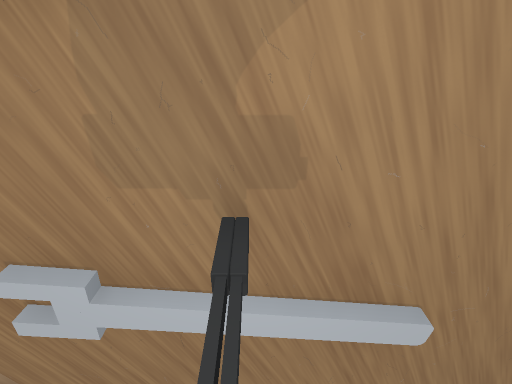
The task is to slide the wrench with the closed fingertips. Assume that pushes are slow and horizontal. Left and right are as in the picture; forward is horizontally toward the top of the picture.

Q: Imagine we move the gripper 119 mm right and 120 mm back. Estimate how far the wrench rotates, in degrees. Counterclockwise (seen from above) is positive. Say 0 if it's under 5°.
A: -12

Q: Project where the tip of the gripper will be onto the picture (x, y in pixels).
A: (390, 348)

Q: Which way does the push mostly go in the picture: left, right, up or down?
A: right

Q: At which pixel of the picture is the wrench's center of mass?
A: (209, 313)

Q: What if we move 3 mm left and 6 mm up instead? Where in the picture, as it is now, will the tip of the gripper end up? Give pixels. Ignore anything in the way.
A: (230, 232)

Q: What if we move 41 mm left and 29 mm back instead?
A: (172, 264)
